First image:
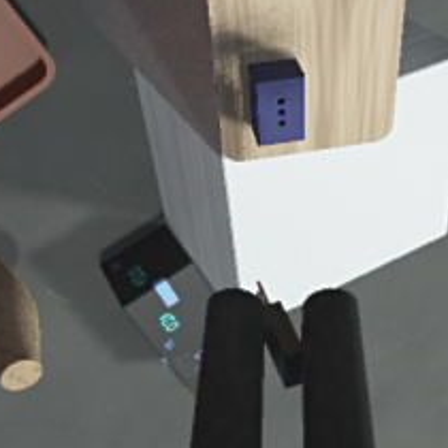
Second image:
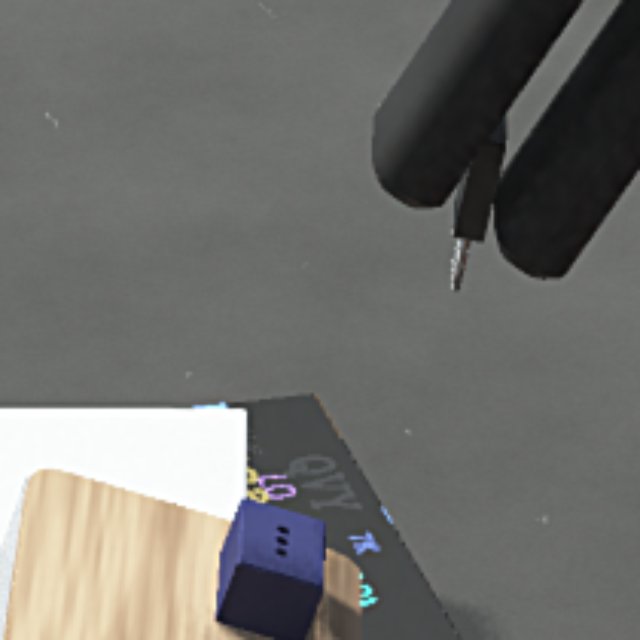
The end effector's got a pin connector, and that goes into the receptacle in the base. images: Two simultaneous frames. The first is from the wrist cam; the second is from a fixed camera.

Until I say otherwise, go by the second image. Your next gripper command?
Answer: Tilt the pin connector's back end 7° right, pivoting on its leading end. Shift the pin connector 7.4 mm left and 23.5 mm towards the camera. Then slide it straight in.
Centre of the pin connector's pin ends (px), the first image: (258, 291)
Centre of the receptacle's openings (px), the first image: (281, 112)
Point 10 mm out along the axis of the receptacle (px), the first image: (293, 138)
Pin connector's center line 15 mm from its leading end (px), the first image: (286, 350)
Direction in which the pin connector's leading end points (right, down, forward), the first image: [-0.34, -0.57, 0.75]
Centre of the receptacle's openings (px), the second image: (283, 540)
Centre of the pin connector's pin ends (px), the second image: (455, 279)
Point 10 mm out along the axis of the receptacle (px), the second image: (311, 466)
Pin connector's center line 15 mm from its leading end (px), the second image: (483, 162)
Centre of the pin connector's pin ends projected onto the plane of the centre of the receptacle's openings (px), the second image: (378, 474)
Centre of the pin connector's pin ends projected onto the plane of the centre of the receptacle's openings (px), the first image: (234, 206)
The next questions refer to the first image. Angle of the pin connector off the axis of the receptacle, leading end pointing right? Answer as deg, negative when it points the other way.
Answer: -7
